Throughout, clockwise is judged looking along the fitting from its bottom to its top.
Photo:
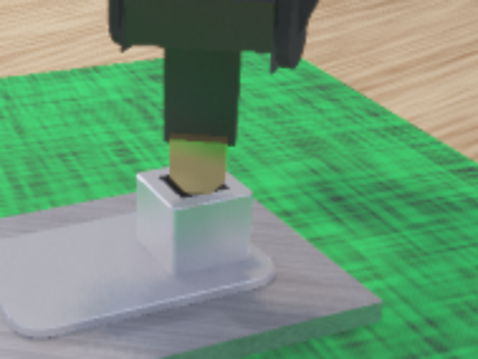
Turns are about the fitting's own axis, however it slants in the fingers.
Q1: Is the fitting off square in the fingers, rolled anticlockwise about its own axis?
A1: No
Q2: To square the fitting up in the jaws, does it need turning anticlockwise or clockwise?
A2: Anticlockwise
